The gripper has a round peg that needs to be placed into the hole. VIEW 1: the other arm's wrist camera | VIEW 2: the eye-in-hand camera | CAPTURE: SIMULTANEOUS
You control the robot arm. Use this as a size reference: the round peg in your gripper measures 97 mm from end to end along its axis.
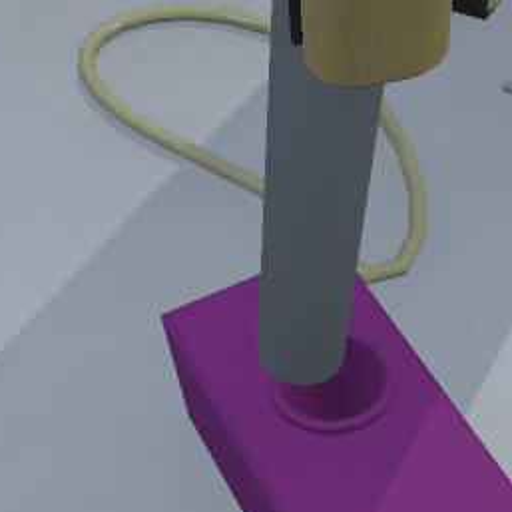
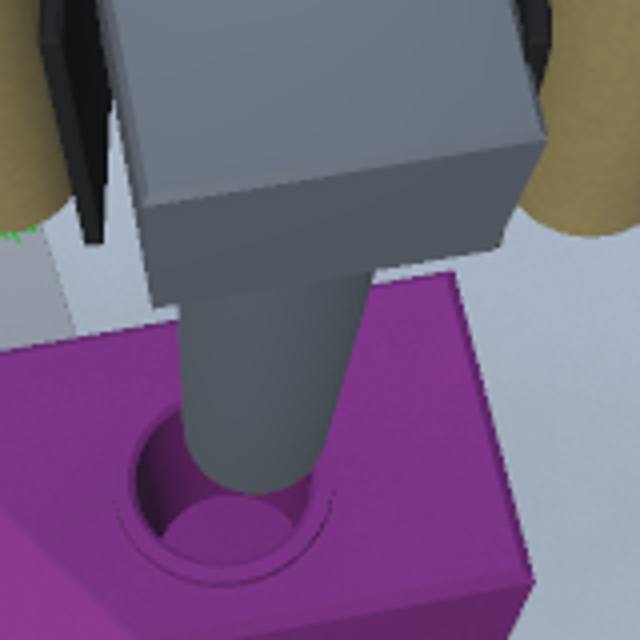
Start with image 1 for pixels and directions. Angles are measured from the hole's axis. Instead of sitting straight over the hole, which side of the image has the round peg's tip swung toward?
Left
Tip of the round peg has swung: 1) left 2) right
1
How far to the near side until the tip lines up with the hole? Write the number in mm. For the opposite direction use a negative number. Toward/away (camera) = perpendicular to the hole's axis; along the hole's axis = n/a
3
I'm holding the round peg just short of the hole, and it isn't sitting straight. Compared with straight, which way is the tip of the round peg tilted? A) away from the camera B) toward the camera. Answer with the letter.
B
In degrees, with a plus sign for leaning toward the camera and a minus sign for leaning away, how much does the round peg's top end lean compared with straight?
-4°
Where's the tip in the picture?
(300, 352)
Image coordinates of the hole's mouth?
(331, 374)
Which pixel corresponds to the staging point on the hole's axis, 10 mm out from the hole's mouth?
(330, 342)
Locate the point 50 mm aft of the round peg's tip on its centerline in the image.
(322, 125)
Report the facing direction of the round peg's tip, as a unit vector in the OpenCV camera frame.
[-0.11, 0.57, 0.81]
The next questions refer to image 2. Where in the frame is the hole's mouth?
(222, 476)
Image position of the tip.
(255, 423)
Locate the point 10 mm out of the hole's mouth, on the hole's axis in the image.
(219, 443)
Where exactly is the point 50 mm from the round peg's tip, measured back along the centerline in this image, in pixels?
(273, 269)
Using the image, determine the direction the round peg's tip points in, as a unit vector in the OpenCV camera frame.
[-0.02, 0.20, 0.98]
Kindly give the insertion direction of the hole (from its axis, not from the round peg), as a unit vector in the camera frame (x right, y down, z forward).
[0.02, 0.34, 0.94]
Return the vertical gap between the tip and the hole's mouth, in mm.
4 mm
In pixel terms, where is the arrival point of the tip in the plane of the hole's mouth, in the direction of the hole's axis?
(256, 437)
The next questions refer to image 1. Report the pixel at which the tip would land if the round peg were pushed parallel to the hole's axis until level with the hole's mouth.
(302, 365)
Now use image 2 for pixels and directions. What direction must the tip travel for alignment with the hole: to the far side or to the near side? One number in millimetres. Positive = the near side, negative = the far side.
5
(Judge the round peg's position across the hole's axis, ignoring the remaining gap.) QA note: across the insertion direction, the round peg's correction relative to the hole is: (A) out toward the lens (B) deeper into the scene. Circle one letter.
A
